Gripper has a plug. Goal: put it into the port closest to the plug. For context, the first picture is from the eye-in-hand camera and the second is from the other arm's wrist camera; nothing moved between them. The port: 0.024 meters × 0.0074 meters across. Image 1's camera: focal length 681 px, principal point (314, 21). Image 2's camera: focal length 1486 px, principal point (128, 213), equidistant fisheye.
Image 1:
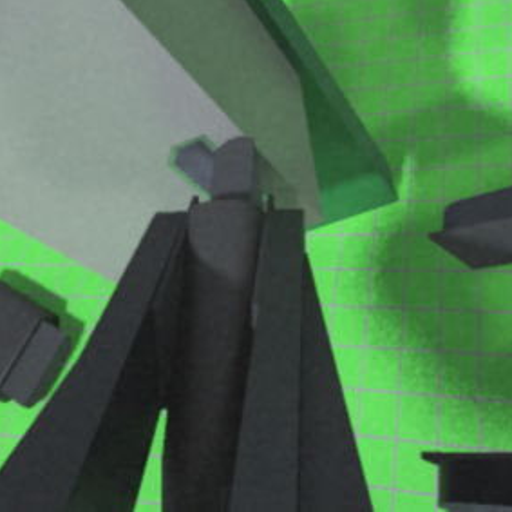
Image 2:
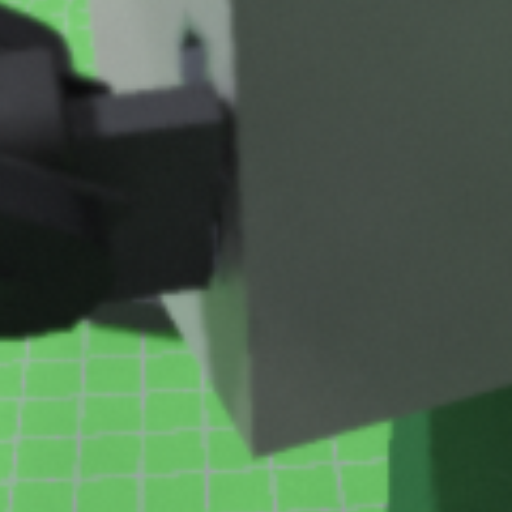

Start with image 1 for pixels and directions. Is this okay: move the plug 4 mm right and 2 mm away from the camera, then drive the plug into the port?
No. That move goes the wrong way. Tilt the plug's rear end 8.0 degrees right, pivoting on its tip. Turn it 20.6 degrees counterclockwise, as seen from its rear end. Shift the plug 4 mm left and 2 mm away from the camera. Then guide it straight in.
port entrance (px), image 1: (215, 177)
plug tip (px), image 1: (240, 173)
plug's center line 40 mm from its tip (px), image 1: (222, 427)
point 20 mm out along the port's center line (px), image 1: (221, 285)
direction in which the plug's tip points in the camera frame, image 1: [-0.01, -0.74, 0.67]
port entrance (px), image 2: (200, 149)
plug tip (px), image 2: (210, 178)
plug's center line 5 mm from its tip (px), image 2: (153, 186)
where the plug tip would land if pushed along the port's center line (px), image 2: (218, 176)
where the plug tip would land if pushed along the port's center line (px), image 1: (239, 169)
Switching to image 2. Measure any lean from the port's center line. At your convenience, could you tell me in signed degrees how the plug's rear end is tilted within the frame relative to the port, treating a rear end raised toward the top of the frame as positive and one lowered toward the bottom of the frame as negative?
+5.7°
